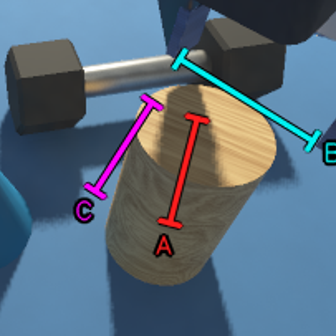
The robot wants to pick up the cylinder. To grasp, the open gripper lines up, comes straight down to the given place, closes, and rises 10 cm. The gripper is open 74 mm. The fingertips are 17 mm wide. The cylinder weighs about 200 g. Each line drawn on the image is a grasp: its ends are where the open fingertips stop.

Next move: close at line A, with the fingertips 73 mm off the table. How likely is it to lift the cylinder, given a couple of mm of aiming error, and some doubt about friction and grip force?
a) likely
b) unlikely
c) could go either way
a
